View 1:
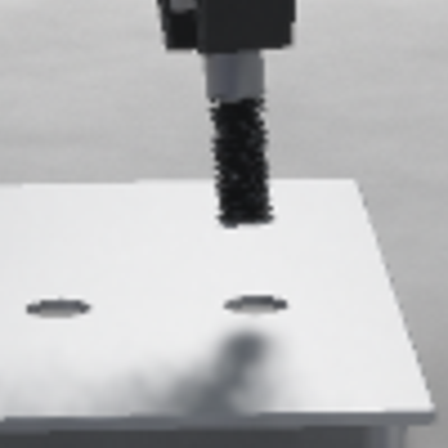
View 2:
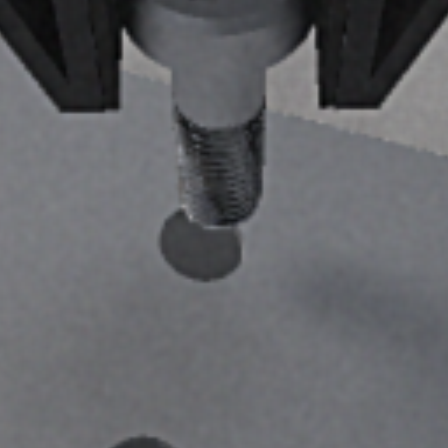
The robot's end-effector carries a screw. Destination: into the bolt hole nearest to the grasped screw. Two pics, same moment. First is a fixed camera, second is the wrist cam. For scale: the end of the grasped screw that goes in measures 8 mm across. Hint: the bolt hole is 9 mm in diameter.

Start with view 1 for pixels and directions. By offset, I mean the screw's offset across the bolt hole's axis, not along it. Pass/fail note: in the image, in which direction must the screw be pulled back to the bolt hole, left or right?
Right

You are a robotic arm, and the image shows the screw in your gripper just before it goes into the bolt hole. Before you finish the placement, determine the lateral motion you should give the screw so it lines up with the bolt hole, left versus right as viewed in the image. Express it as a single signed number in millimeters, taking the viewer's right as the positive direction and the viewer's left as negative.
+1.3 mm

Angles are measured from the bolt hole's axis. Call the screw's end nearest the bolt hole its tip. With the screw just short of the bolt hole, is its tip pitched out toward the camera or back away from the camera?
Out toward the camera

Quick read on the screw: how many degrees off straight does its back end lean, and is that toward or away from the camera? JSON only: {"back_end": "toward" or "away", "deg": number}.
{"back_end": "away", "deg": 9}

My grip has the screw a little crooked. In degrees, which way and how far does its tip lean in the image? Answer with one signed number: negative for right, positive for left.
-4°

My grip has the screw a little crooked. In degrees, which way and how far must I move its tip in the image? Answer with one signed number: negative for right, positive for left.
4°
